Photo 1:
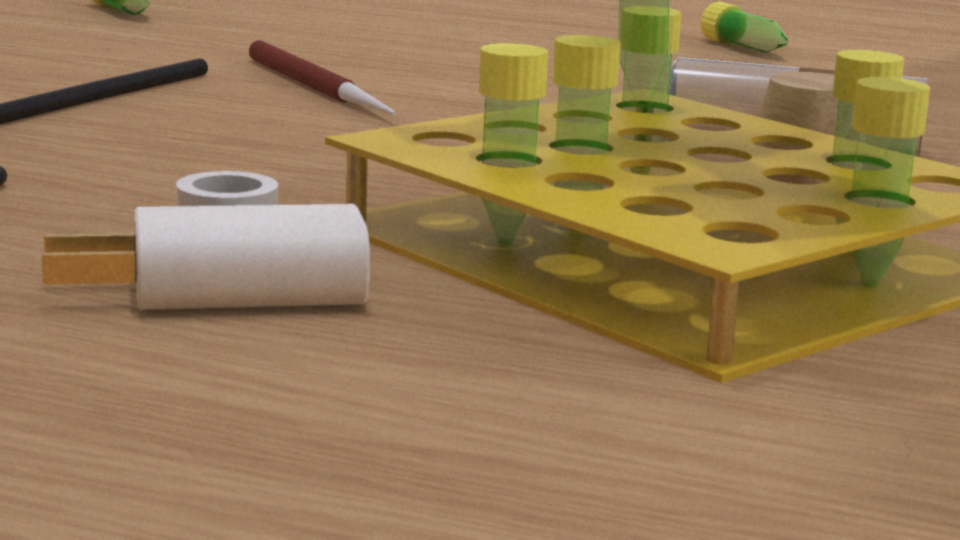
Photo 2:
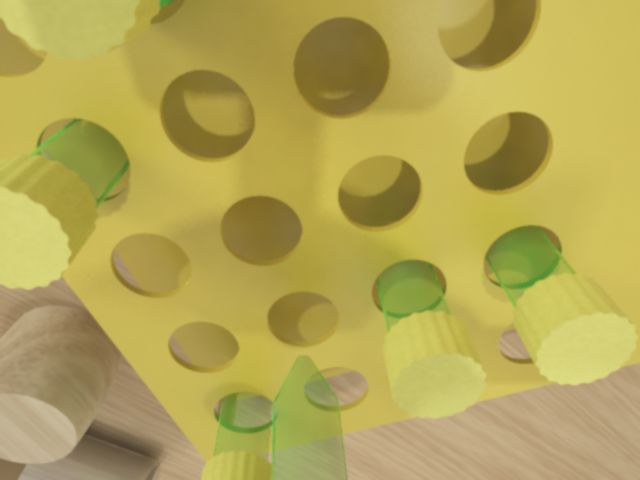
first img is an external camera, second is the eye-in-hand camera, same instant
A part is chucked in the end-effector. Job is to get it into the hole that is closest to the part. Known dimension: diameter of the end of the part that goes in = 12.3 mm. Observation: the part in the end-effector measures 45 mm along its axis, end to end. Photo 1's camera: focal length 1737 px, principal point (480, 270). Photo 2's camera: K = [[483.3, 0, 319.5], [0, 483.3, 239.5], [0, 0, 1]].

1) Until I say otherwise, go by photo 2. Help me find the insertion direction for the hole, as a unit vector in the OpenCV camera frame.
[-0.03, -0.53, 0.85]
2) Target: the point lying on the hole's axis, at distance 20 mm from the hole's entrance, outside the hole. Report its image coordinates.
(303, 395)
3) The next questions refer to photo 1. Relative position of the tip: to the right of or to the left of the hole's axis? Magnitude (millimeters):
left, 2.0 mm
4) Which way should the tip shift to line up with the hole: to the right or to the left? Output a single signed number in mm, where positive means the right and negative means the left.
2.0
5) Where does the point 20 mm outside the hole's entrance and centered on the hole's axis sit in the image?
(654, 54)
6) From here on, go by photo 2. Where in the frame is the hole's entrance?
(303, 320)
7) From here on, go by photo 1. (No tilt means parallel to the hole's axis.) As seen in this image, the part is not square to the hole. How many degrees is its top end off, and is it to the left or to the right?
3 degrees, to the left
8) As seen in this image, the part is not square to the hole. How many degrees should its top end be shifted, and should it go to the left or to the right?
3 degrees, to the right
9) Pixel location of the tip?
(642, 102)
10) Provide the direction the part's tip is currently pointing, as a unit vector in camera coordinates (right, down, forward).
[0.01, 0.96, 0.28]
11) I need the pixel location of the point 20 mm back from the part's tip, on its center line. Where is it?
(643, 21)
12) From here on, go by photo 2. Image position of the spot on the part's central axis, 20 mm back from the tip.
(308, 449)
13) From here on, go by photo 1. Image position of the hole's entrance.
(648, 134)
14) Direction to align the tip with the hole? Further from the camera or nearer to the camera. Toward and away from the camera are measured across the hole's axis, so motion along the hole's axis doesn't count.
nearer
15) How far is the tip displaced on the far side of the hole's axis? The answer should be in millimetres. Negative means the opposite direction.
3.8
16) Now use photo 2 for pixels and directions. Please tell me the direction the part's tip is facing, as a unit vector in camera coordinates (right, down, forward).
[-0.07, -0.56, 0.82]
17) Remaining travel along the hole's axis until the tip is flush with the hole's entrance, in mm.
7.2 mm
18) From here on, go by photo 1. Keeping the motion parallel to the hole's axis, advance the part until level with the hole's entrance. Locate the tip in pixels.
(640, 130)
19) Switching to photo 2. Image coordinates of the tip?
(303, 360)
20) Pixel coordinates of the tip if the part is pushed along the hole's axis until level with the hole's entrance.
(303, 335)
